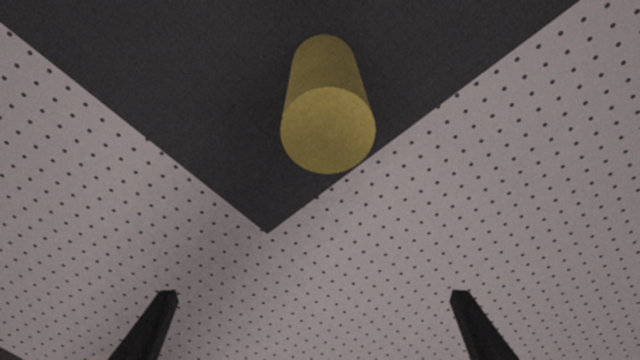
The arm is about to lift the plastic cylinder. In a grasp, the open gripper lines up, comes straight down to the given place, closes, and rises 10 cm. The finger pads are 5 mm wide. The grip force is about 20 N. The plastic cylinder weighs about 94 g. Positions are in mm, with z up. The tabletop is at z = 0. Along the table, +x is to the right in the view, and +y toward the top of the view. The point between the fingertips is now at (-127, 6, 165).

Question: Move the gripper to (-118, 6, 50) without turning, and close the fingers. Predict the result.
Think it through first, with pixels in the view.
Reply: Open fingertips: (263, 116) and (402, 117)
Their height above the table: 50 mm
Way in: clear.
The fingers overlap it by 41 mm from their tips.
Width at the pads: 36 mm
Once gripped, the pads press on it head-on.
Weight: about 94 g
Center of mass: (325, 94), 10 mm horizontally from the middle of where it's gripped
The pads can hold that.
Answer: It's held firmly, and lifts cleanly.

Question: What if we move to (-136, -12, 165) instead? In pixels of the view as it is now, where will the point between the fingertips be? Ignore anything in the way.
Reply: (284, 339)

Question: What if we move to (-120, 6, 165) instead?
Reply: (340, 294)

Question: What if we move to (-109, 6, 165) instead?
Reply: (383, 294)

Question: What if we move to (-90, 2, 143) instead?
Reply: (435, 247)

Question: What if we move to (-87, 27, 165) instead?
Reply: (490, 229)

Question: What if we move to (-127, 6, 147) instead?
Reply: (316, 246)
